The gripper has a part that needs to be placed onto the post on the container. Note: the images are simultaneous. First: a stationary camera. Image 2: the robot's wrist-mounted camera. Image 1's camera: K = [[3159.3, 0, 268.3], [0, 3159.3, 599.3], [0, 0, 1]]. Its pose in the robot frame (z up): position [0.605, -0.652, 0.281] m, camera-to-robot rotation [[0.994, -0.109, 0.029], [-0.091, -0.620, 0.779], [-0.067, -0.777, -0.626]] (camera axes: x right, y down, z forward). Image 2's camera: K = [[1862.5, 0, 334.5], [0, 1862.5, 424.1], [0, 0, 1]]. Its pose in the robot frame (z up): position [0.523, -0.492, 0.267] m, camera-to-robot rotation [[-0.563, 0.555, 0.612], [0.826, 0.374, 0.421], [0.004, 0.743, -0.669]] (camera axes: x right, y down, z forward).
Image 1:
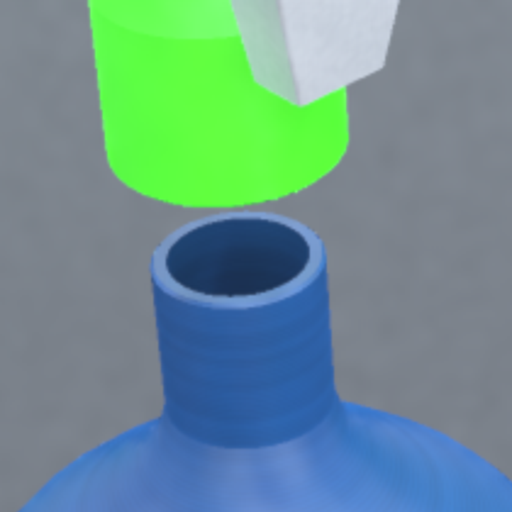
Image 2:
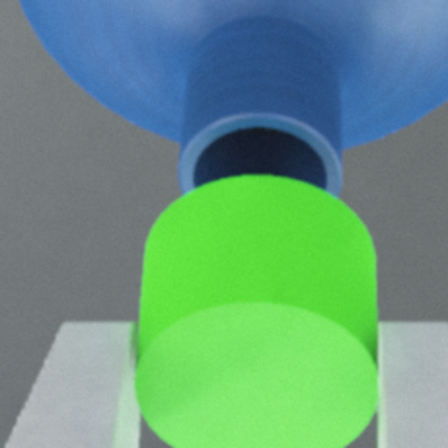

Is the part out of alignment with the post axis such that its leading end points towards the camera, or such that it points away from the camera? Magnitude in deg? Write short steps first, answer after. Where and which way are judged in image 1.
If it were straight, the part would be seen about 59° from end-on
It's seen about 60° from end-on
Its back end leans 60 - 59 = 1° away from the camera, so its leading end points towards the camera
Answer: 1 degree towards
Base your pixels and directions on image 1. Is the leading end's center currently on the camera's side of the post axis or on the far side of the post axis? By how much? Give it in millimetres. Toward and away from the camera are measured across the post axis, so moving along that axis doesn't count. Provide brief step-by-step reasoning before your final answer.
Image 1: leading end at (227, 145), post at (237, 256)
Image 2: leading end at (260, 261), post at (260, 179)
Let g be the gap along the axis, d the offset away from image 1's camera, and s the offset to the right in image 1
s ≈ 0.0 mm
In image 1 it looks 8.7 mm out along the axis: 0.84 g + 0.54 d = 8.7
In image 2 it looks 0.2 mm across the axis (right is positive): 0.84 d - 0.55 s = 0.2
Solving: g = 10.2 mm, d = 0.2 mm
Answer: 0.2 mm to the far side
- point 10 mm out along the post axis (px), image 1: (228, 148)
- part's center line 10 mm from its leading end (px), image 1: (217, 31)
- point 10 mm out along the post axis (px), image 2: (257, 259)
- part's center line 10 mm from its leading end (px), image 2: (258, 348)
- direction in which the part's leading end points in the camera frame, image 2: [-0.01, -0.74, 0.67]
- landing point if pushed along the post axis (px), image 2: (262, 181)
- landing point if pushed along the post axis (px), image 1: (237, 254)
